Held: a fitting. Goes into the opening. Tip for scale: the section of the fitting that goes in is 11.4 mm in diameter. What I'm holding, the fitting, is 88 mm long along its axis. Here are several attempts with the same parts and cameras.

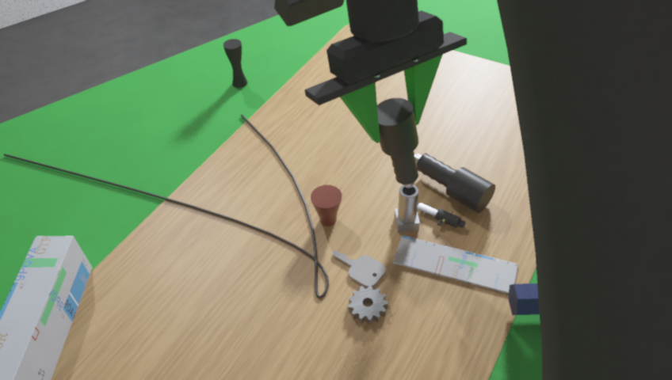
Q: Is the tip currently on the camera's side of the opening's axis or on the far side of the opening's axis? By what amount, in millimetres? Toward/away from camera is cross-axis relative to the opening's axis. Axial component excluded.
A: camera's side, 0.2 mm
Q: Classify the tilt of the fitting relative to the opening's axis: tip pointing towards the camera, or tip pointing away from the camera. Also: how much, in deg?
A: away, 3°

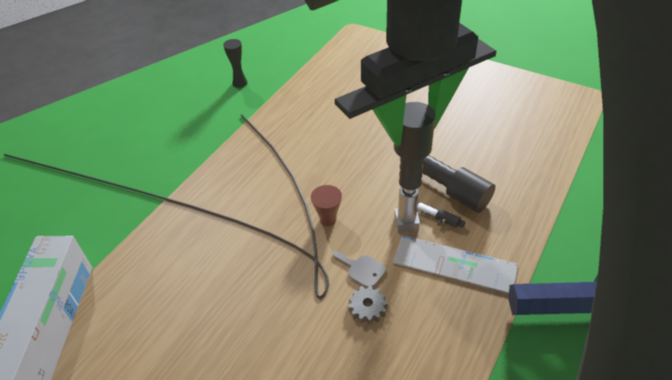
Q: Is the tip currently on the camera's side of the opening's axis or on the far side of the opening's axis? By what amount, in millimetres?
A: camera's side, 2.3 mm
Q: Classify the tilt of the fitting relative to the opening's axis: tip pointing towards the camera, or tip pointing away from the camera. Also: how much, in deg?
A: 0°

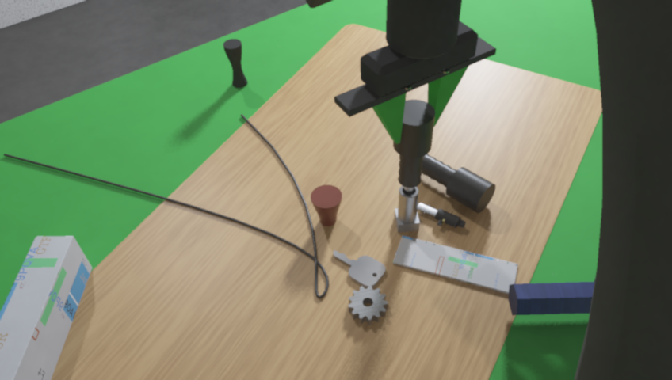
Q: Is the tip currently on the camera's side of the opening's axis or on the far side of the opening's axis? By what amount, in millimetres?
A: camera's side, 0.1 mm
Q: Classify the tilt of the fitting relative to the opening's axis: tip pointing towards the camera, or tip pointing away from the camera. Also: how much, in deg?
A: 0°

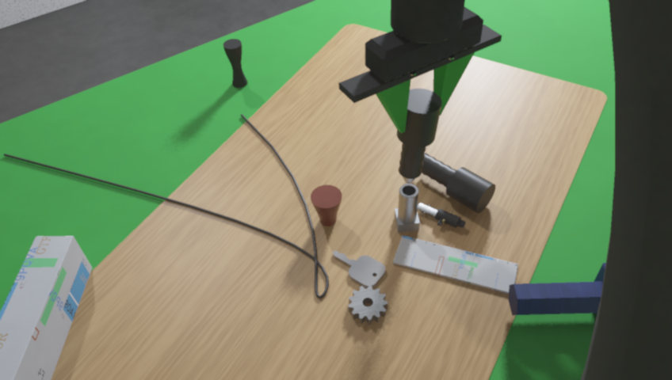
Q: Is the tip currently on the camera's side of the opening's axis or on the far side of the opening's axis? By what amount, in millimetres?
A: far side, 1.7 mm
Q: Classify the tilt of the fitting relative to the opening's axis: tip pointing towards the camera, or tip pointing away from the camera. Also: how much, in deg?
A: towards, 1°

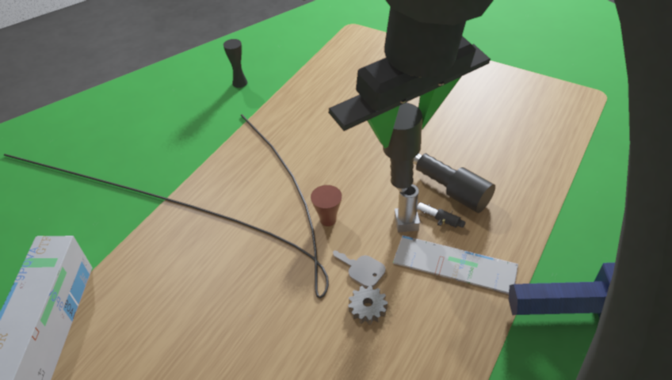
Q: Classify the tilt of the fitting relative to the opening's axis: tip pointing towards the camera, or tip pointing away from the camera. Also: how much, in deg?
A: away, 3°

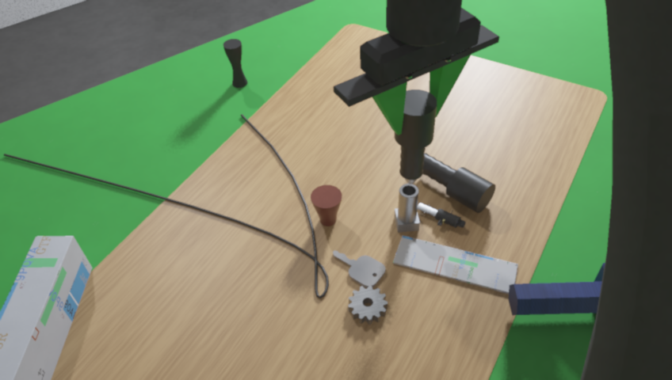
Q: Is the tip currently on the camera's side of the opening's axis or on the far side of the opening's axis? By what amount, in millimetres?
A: camera's side, 1.9 mm
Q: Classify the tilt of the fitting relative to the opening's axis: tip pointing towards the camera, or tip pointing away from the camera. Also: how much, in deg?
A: away, 1°

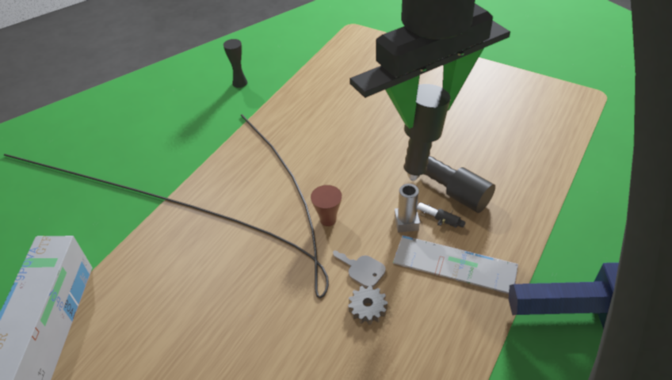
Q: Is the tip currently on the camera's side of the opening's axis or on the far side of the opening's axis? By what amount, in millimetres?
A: far side, 4.2 mm
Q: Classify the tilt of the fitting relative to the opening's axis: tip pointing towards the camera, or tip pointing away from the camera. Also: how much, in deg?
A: towards, 4°

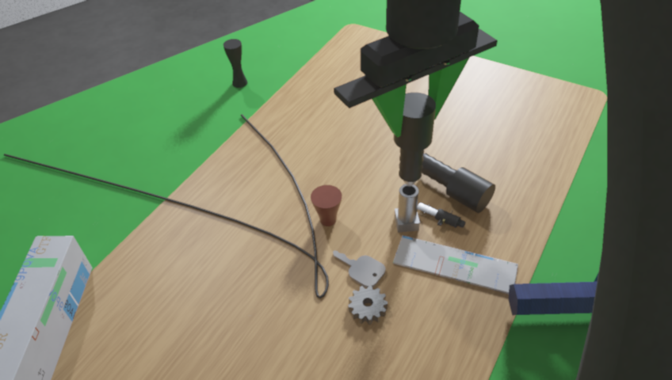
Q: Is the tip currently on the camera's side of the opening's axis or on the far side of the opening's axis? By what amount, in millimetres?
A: 0.0 mm
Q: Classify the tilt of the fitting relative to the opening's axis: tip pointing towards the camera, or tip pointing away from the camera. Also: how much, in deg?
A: 0°
